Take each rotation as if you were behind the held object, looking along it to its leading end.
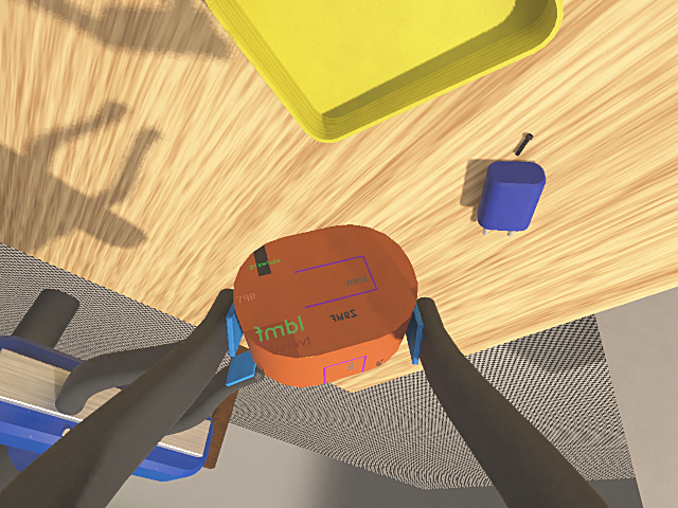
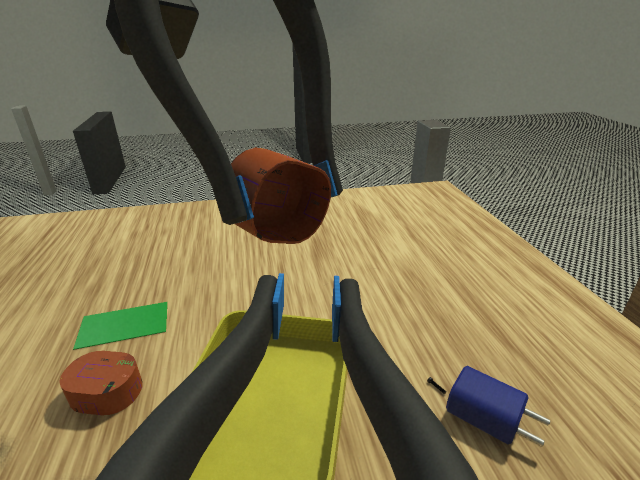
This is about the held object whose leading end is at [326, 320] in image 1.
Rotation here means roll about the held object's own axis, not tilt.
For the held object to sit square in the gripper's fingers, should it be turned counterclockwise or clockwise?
clockwise

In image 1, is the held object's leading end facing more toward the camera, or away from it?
away
